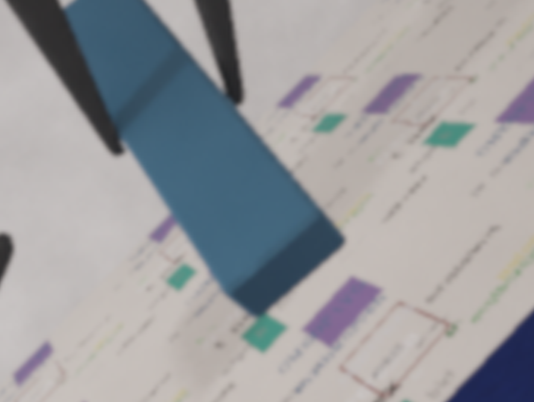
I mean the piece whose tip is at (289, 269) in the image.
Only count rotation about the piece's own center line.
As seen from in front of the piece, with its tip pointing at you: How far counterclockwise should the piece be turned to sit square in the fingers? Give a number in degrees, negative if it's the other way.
-20

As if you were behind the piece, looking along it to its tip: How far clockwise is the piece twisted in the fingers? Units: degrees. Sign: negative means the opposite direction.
+20

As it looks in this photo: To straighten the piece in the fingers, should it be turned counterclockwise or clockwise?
Clockwise

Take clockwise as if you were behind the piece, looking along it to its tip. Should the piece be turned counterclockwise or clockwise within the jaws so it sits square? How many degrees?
Counterclockwise, 20°
